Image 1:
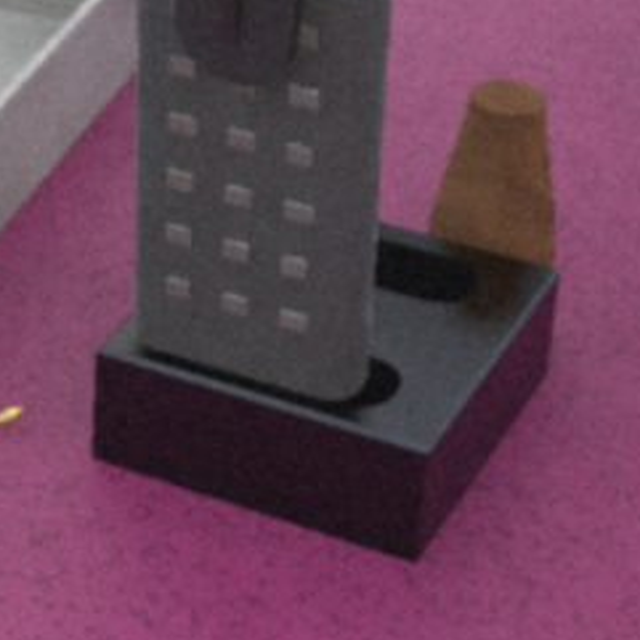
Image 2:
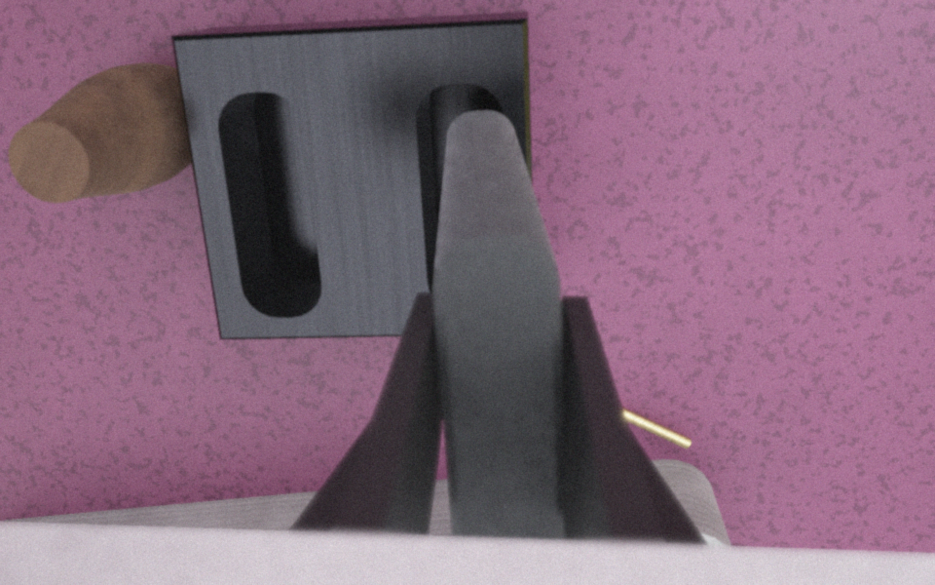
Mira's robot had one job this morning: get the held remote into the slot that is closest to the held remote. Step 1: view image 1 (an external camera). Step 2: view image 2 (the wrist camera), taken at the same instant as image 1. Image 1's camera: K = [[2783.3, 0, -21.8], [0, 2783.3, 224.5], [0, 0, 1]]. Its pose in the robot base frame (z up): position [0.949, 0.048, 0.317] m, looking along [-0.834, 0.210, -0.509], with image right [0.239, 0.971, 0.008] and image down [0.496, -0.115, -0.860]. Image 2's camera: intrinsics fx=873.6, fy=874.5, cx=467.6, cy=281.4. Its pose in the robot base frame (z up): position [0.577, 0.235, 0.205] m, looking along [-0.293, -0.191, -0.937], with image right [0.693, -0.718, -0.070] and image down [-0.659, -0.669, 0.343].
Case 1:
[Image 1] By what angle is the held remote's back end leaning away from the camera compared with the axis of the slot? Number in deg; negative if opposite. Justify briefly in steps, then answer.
If it were straight, the held remote would be seen about 57° from end-on
It's seen about 53° from end-on
Its back end leans 57 - 53 = 4° nearer to the camera, so its tip points further from the camera
=> -4
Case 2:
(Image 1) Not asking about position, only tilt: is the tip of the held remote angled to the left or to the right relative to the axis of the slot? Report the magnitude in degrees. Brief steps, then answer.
Tip at (249, 357)
50 mm back along its center line: (257, 134)
If it were straight, that would be at (265, 124)
The difference has a component of 7.4 px to the left
At about 5.6 px/mm, that's 7.4 / 5.6 = 1.3 mm
Its back end leans asin(1.3 / 50) = 1° that way, so its tip points to the right
=> Right, 1 deg
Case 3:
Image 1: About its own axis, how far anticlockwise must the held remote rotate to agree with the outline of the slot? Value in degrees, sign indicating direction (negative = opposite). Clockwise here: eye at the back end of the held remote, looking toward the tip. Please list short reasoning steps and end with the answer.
Across its tip, its midline runs from (145, 326) to (356, 388)
Matched to the slot, that would run from (145, 325) to (356, 389)
So it's rolled about 0°
=> 0
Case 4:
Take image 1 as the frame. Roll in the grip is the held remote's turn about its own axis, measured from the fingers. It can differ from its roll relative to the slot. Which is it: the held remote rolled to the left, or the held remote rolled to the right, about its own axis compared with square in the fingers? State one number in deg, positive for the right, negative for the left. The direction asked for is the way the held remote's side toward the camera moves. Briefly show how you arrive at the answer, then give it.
Across its tip, its midline runs from (145, 326) to (356, 388)
Square in the fingers, that would run from (149, 322) to (353, 393)
So it's rolled about 4° to the right
=> 4
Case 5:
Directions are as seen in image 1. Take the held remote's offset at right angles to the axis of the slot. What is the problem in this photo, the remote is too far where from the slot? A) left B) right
A
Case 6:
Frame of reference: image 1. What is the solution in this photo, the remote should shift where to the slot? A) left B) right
B
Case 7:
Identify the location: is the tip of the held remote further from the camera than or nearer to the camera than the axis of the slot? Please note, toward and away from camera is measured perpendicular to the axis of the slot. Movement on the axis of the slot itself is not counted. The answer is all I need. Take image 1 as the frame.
Nearer
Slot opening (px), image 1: (273, 355)
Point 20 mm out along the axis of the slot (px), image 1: (280, 265)
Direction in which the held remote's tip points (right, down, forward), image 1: [0.03, 0.82, 0.57]
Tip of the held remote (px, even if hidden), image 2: (485, 219)
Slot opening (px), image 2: (464, 204)
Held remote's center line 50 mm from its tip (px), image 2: (492, 305)
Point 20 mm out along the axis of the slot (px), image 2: (456, 231)
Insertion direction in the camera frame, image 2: [0.07, -0.34, 0.94]
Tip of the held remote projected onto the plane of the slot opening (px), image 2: (485, 217)
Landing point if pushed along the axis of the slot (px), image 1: (248, 362)
